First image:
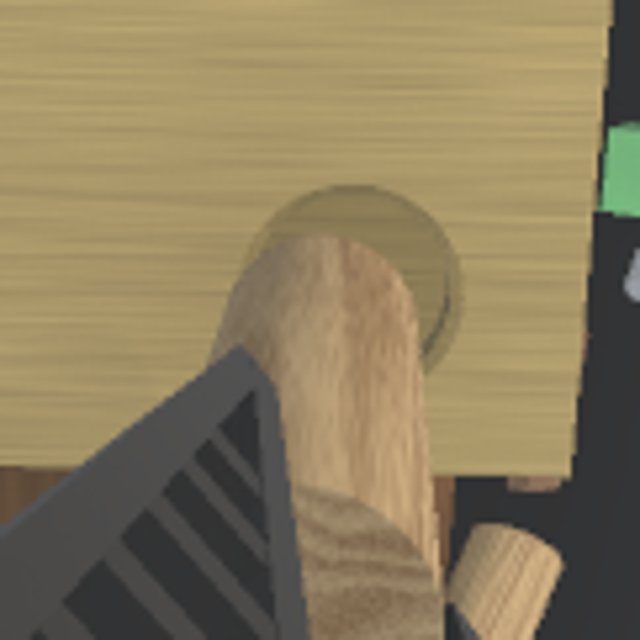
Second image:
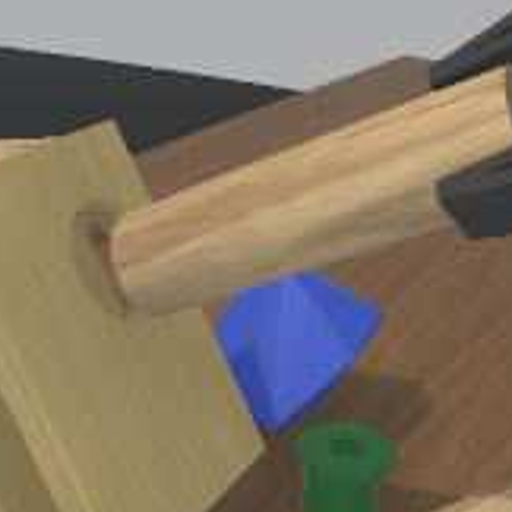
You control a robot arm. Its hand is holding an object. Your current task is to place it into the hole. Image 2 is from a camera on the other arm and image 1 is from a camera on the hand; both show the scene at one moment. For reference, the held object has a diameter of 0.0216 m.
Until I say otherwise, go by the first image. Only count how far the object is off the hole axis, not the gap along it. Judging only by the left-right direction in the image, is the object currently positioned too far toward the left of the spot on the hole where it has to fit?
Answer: Yes
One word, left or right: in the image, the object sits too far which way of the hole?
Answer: left
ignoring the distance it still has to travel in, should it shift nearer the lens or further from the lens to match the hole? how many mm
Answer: nearer the lens, 2 mm
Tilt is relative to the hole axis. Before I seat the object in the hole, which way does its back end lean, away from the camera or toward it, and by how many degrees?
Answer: Toward the camera, by 2 degrees.
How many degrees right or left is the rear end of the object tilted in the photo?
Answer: 2° left.
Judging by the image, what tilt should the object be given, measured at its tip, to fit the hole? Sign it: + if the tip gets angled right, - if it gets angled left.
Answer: -2°
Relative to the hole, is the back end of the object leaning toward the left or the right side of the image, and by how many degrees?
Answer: Toward the left side, 2 degrees
